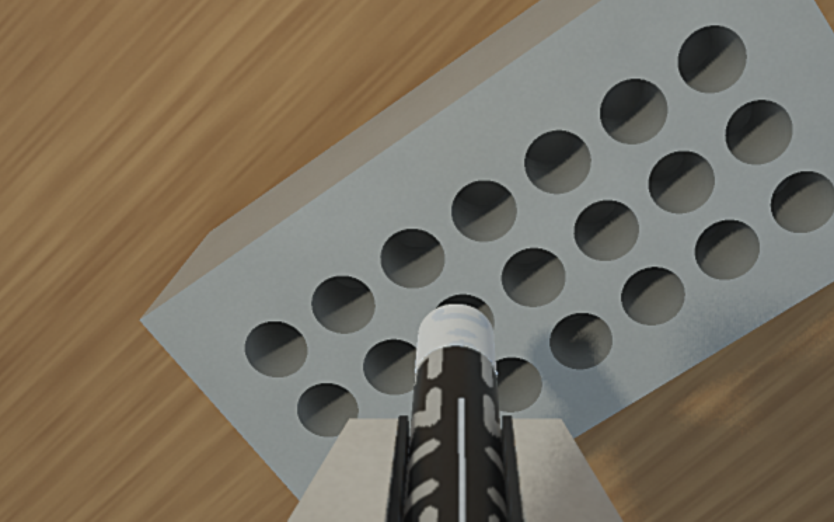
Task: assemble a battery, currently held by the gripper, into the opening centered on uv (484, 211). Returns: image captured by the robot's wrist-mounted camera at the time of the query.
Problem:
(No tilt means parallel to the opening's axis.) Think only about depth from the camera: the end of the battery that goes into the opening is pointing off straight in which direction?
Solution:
Toward the camera
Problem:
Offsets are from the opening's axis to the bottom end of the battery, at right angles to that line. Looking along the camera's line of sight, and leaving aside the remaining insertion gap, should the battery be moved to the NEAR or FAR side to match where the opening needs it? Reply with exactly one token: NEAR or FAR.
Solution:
NEAR
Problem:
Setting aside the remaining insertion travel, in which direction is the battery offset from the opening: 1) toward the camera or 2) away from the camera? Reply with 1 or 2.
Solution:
2
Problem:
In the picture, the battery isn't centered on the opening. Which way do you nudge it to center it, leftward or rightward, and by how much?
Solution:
Rightward, 5.4 mm
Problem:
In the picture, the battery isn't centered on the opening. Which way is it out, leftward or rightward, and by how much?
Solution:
Leftward, 5.4 mm
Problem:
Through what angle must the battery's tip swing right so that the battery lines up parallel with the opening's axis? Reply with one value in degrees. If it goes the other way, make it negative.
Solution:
-0.4
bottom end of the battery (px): (455, 335)
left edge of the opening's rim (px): (451, 212)
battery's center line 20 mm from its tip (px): (455, 442)
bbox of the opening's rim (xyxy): [451, 180, 516, 242]
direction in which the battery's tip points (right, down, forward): [0.00, -0.31, 0.95]
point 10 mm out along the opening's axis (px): (486, 232)
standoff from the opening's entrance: 36.6 mm
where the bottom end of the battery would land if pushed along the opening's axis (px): (455, 230)
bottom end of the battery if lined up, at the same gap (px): (493, 309)
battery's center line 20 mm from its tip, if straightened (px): (456, 429)
